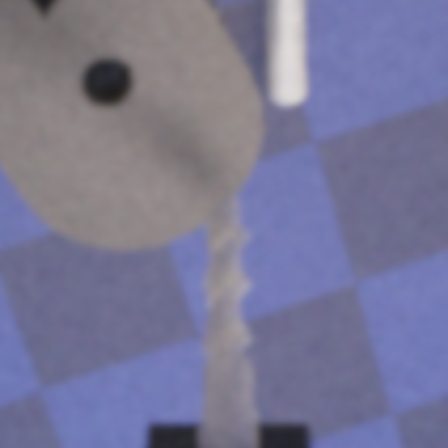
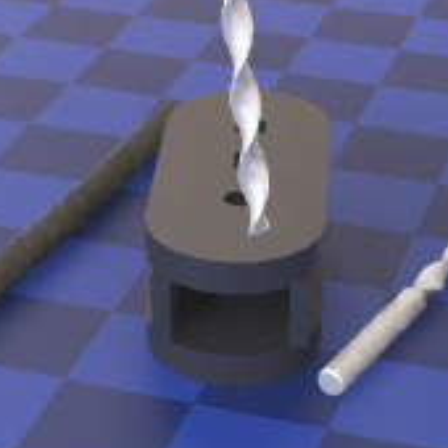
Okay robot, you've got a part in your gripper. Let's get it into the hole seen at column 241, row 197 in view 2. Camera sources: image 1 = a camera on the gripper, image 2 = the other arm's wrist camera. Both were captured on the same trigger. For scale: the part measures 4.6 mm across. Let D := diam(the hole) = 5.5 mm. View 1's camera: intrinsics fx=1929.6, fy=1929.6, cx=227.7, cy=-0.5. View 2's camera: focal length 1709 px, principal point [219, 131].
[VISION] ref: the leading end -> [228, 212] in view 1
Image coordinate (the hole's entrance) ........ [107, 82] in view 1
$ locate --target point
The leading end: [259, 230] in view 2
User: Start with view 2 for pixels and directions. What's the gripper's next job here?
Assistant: Swing the part's back end 7° right and 9° towards the camera, pivoting on its leading end. Move the part 3 mm left and 19 mm away from the camera. Then slide it straight in.
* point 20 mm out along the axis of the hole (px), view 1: [134, 162]
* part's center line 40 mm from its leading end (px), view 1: [228, 392]
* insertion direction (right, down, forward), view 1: [-0.19, -0.35, 0.92]
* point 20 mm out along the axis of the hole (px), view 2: [243, 82]
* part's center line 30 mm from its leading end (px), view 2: [237, 33]
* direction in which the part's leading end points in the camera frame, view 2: [0.11, 0.95, 0.28]
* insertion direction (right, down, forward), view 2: [-0.01, 0.90, 0.43]
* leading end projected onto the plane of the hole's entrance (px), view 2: [258, 255]
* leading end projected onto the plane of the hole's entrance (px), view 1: [220, 194]
